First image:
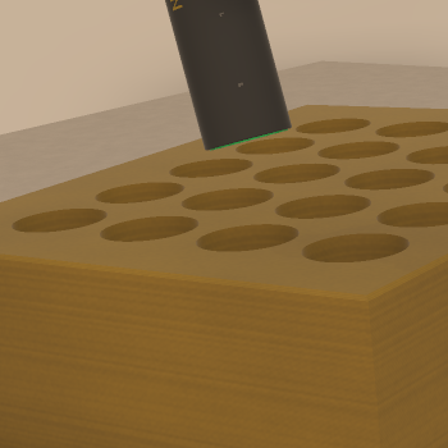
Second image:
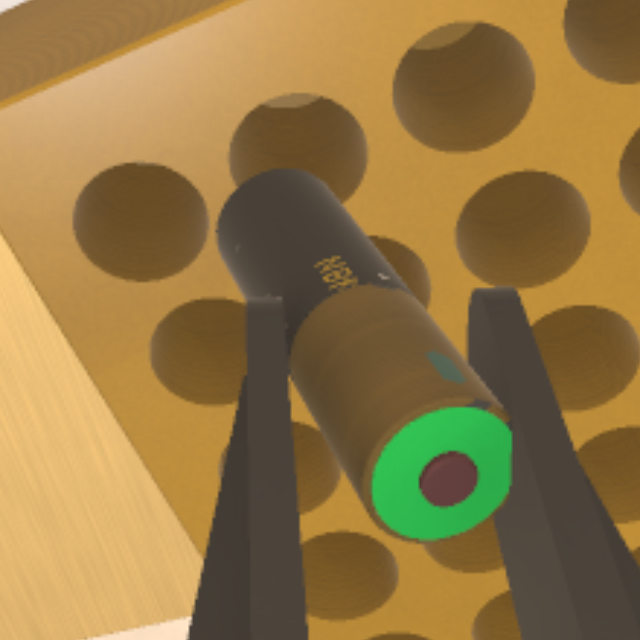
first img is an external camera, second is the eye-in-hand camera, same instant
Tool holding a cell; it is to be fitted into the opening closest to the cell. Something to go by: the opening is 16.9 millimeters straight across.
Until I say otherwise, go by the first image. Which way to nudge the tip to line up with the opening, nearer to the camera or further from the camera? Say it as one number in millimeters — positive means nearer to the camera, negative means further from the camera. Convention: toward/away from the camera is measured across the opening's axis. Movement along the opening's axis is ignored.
-2.7
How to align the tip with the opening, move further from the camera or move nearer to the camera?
Further
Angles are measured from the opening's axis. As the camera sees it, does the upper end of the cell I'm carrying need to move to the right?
Yes
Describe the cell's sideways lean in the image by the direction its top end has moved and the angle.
Left, 9.2°
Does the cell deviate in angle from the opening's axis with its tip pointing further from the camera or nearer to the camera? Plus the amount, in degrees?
11.0° nearer
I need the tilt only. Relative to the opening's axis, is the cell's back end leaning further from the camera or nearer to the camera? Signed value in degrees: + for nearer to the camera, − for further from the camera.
-11.0
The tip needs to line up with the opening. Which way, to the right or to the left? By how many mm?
1.8 mm left
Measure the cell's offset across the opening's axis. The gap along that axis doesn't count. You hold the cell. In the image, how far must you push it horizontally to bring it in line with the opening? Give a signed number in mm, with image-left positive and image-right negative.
+1.8 mm
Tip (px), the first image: [249, 140]
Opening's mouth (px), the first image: [247, 237]
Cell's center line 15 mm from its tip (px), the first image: [224, 49]
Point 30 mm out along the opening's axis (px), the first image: [229, 55]
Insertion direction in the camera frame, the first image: [0.08, 0.98, 0.18]
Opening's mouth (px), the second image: [298, 157]
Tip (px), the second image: [277, 226]
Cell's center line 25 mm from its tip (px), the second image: [348, 332]
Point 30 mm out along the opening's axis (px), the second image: [313, 285]
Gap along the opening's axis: 16.4 mm
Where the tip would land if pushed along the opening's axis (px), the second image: [272, 160]
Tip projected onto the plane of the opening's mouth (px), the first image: [259, 240]
